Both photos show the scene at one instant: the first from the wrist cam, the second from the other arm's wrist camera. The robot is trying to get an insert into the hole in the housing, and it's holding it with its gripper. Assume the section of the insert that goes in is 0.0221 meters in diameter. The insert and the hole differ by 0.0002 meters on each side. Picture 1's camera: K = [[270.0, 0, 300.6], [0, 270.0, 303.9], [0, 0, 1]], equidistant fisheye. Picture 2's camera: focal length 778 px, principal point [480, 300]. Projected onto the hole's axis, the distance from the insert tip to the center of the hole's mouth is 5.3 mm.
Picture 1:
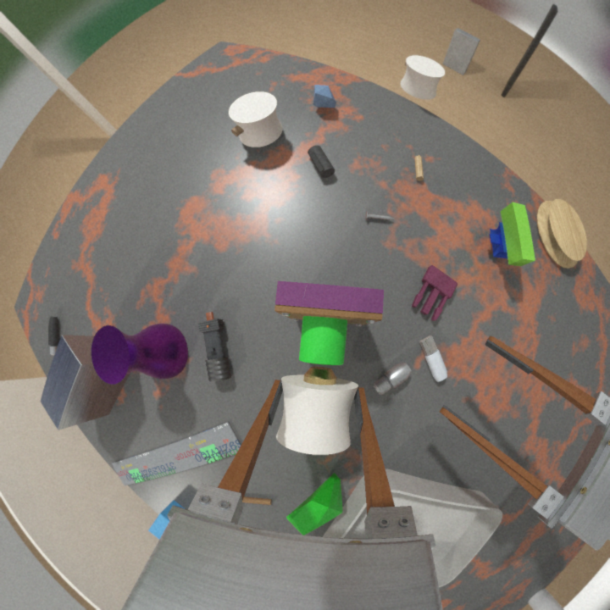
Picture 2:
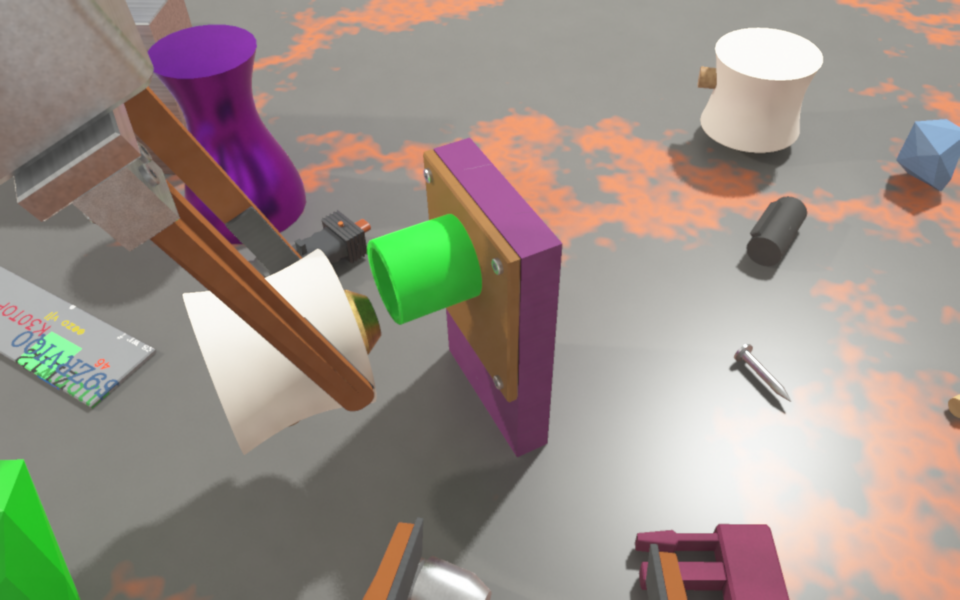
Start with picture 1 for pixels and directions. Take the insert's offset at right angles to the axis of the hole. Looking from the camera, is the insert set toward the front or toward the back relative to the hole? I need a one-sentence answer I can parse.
It is set toward the back.
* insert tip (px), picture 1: [321, 368]
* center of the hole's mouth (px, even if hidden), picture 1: [321, 362]
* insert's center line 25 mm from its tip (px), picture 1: [317, 403]
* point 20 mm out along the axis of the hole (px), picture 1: [318, 393]
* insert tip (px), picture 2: [372, 316]
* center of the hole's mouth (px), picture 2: [383, 283]
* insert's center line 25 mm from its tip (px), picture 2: [298, 343]
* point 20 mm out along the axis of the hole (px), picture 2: [322, 305]
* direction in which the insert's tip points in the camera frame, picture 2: [0.89, -0.34, 0.30]
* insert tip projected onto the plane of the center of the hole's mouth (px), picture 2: [388, 310]
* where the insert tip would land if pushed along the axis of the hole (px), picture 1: [321, 360]

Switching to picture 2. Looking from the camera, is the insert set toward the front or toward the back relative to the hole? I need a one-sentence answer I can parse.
It is set toward the back.
